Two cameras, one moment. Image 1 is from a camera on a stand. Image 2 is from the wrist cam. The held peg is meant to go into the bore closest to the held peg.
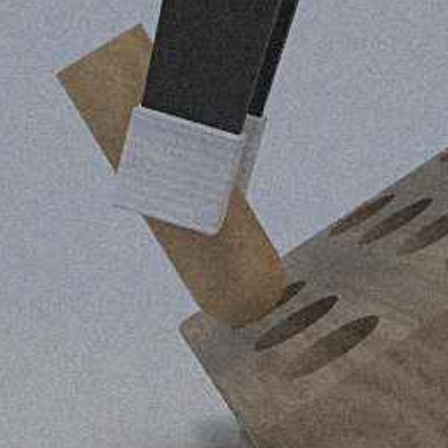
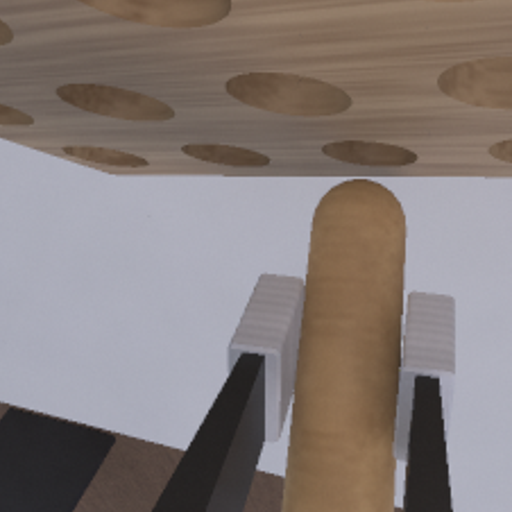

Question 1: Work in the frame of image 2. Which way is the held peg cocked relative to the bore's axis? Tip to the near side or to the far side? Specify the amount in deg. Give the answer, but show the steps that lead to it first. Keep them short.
If it were straight, the held peg would be seen about 78° from end-on
It's seen about 76° from end-on
Its tail end leans 78 - 76 = 2° to the near side, so its tip points to the far side
Answer: Far side, 2°

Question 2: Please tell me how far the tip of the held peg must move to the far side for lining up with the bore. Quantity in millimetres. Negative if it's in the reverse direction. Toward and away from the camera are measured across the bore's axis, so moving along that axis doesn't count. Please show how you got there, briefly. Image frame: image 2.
Image 2: tip at (362, 181), bore at (369, 154)
Image 1: tip at (260, 317), bore at (295, 323)
Let g be the gap along the axis, d the offset away from image 2's camera, and s the offset to the right in image 2
s ≈ -0.9 mm
In image 2 it looks 5.4 mm out along the axis: 0.97 g + 0.25 d = 5.4
In image 1 it looks -5.1 mm across the axis (right is positive): -0.95 d - 0.32 s = -5.1
Solving: g = 4.1 mm, d = 5.7 mm
Answer: -5.7

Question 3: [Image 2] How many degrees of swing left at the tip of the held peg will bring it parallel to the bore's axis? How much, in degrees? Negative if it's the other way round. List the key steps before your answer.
Tip at (362, 181)
50 mm back along its center line: (340, 472)
If it were straight, that would be at (333, 469)
The difference has a component of 7.6 px right
At about 5.88 px/mm, that's 7.6 / 5.88 = 1.3 mm
Its tail end leans asin(1.3 / 50) = 1° that way, so its tip points left
Answer: -1
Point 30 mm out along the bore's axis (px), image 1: (211, 191)
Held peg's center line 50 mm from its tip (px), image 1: (125, 93)
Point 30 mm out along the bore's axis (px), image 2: (353, 319)
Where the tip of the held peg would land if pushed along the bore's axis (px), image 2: (364, 161)
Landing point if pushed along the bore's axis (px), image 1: (272, 334)

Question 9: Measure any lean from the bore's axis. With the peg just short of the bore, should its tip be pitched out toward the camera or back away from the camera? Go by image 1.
Out toward the camera
